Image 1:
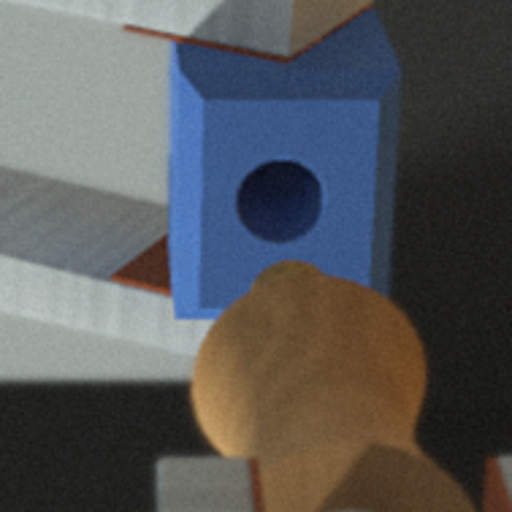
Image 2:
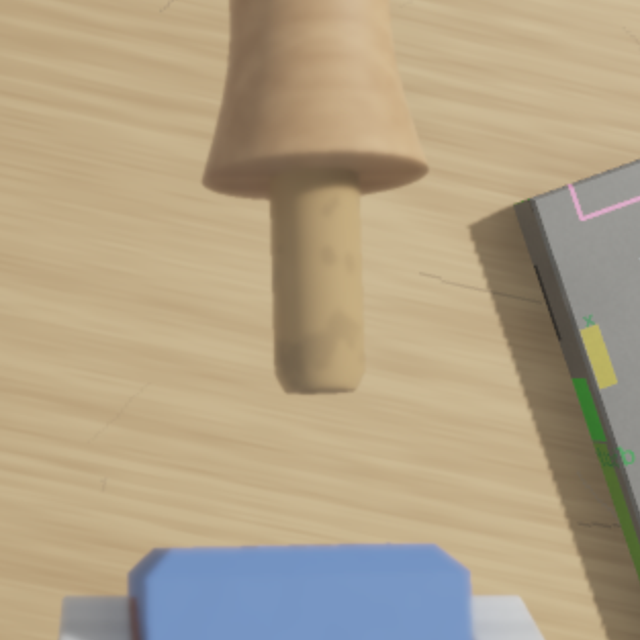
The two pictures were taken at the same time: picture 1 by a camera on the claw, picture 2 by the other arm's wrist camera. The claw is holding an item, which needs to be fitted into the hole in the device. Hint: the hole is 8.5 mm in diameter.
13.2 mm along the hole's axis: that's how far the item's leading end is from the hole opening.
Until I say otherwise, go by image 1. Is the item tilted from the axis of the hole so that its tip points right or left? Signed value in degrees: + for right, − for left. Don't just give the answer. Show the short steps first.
Tip at x=289, y=291
30 mm back along its center line: x=322, y=446
If it were straight, that would be at x=322, y=446
The difference has a component of 0.0 px left
At about 12.83 px/mm, that's 0.0 / 12.83 = 0.0 mm
Its tail end leans asin(0.0 / 30) = 0° that way
Final answer: 0
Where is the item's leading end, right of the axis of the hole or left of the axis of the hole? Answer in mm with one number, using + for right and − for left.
-1.1
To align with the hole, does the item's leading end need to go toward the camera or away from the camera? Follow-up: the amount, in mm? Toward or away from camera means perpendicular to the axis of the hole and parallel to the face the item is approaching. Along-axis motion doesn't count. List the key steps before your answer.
Image 1: tip at x=289, y=291, hole at x=280, y=201
Image 2: tip at x=320, y=391, hole at x=281, y=546
Let g be the gap along the axis, d the offset away from image 1's camera, and s the offset to the right in image 1
s ≈ -1.1 mm
In image 1 it looks 8.2 mm out along the axis: 0.37 g + 0.93 d + 0.01 s = 8.2
In image 2 it looks 13.2 mm out along the axis: 1.0 g + 0.01 s = 13.2
Solving: g = 13.2 mm, d = 3.6 mm
Final answer: 3.6 mm toward
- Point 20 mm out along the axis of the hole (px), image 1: x=300, y=284
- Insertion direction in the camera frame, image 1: [-0.02, -0.39, 0.92]
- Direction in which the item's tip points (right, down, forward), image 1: [-0.02, -0.39, 0.92]
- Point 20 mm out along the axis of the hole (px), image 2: x=275, y=313
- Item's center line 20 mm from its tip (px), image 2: x=313, y=160
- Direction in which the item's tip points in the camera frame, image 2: [0.02, 1.00, -0.05]
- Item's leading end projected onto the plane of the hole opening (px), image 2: x=324, y=545
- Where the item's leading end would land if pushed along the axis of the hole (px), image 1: x=277, y=236
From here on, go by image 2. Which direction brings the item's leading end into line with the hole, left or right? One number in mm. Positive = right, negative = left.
-3.7
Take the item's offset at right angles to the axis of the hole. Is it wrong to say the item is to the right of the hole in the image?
No
